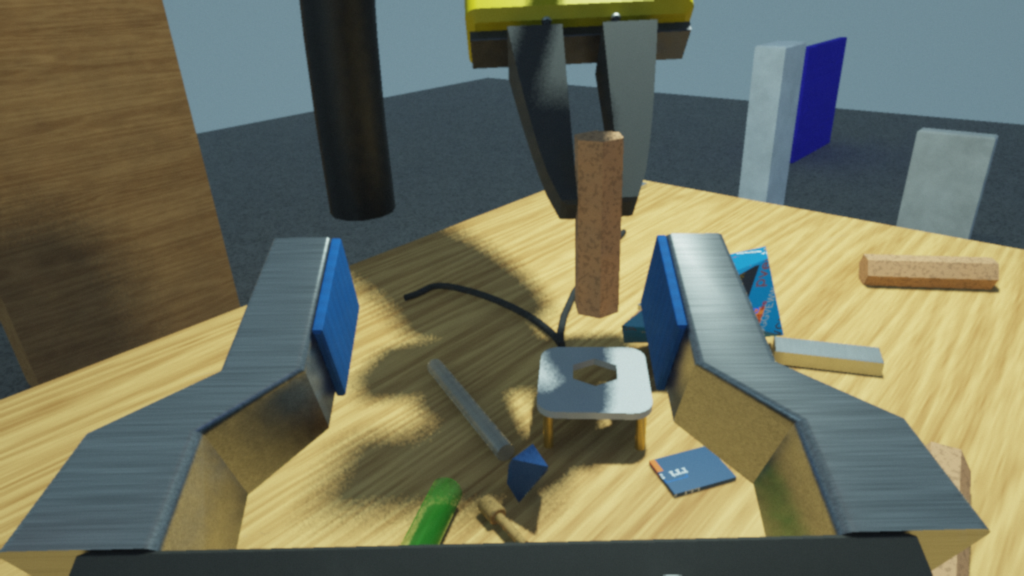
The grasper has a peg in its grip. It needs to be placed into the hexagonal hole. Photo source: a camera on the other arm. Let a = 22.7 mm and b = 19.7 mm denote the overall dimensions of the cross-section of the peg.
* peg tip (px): (596, 307)
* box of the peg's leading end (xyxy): [575, 298, 618, 318]
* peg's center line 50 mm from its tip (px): (597, 210)
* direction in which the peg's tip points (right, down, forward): [0.04, 0.90, 0.44]
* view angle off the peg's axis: 62.8°
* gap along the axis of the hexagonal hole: 39.4 mm
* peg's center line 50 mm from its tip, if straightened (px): (597, 210)
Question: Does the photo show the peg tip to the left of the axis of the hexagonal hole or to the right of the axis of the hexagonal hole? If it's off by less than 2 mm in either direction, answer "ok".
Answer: ok
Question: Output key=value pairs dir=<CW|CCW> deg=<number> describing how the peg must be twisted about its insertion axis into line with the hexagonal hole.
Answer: dir=CW deg=7.1
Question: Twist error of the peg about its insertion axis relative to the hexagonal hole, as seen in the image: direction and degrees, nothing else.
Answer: counterclockwise 7.1°
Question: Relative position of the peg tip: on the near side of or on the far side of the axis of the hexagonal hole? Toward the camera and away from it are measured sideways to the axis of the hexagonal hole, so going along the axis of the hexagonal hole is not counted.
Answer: near side
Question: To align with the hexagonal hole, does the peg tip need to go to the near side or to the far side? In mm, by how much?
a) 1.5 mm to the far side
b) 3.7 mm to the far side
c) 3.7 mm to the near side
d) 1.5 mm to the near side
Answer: b
